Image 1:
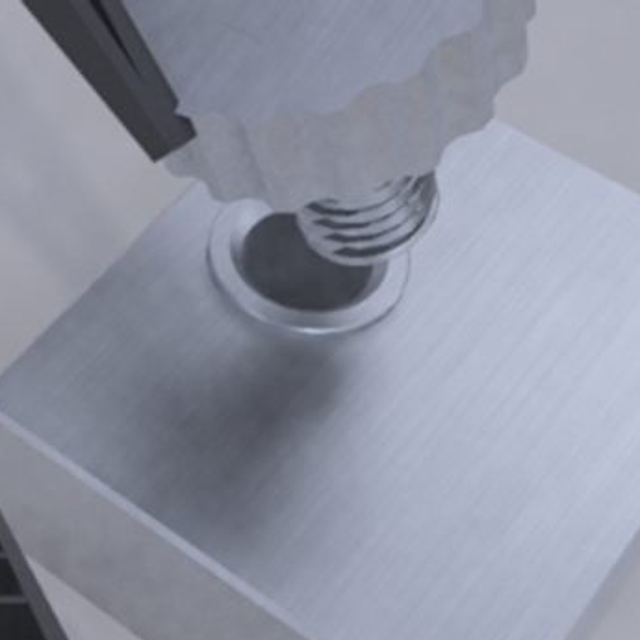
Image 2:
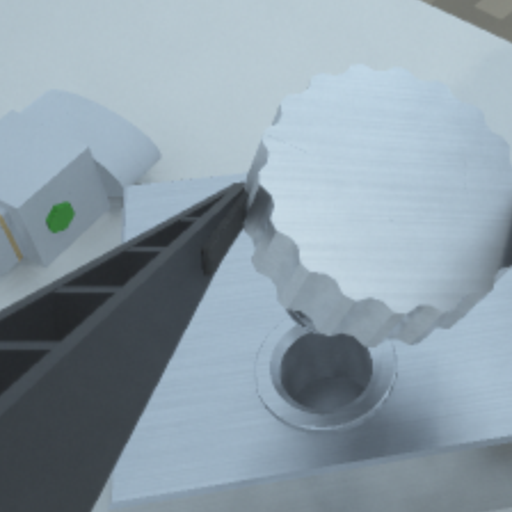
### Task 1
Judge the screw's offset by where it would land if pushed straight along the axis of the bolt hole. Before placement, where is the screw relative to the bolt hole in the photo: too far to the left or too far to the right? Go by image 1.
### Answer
It's too far to the right.

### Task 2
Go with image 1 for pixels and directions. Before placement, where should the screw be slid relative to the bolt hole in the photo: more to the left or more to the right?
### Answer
It should be slid more to the left.

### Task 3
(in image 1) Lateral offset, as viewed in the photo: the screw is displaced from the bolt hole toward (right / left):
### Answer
Right

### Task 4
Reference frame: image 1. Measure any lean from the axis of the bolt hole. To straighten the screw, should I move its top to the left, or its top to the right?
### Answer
Top to the right

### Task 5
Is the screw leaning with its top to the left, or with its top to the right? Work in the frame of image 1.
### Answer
Top to the left

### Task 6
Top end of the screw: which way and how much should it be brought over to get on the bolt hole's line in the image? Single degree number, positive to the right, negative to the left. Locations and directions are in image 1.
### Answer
19°

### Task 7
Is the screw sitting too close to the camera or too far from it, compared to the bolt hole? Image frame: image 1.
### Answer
Too close

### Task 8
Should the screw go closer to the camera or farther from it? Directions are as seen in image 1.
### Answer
Farther

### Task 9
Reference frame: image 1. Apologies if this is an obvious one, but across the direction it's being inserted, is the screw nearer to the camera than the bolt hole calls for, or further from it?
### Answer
nearer

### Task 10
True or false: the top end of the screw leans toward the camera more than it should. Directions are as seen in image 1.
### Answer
True

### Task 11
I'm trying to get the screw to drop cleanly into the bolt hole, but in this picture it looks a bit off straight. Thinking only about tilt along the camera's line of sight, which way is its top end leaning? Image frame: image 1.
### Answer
Toward the camera
